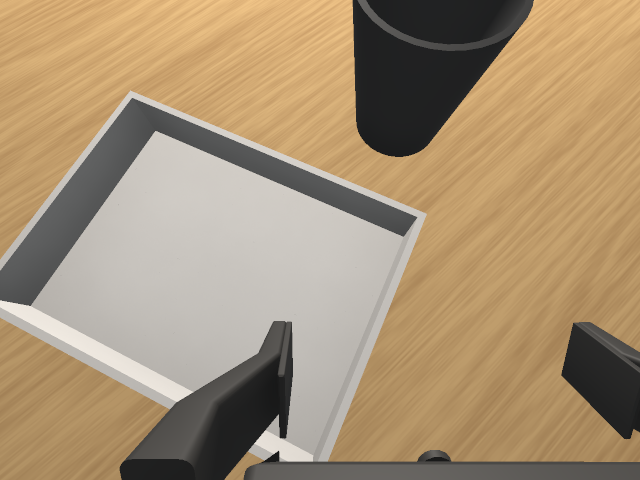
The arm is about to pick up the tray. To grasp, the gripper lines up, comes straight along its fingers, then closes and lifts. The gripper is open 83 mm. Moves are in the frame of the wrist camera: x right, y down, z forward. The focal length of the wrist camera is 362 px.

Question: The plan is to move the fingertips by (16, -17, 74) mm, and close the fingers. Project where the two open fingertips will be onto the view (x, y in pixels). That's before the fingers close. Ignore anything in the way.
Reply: (334, 270) and (498, 270)

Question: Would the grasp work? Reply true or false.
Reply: false

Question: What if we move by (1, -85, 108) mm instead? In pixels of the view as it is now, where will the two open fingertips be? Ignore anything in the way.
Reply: (307, 153) and (445, 154)

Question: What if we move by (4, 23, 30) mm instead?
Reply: (309, 384) and (523, 384)

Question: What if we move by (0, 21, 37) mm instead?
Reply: (298, 373) and (503, 374)
